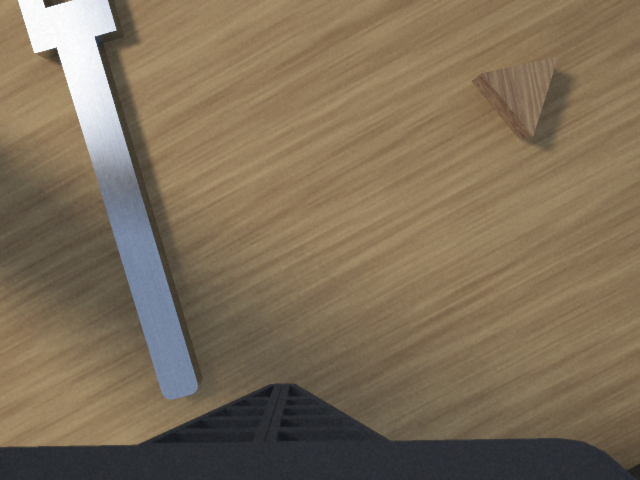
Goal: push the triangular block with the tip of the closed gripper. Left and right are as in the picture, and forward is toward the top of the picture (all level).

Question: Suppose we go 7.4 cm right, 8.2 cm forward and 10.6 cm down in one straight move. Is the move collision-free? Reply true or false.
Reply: true
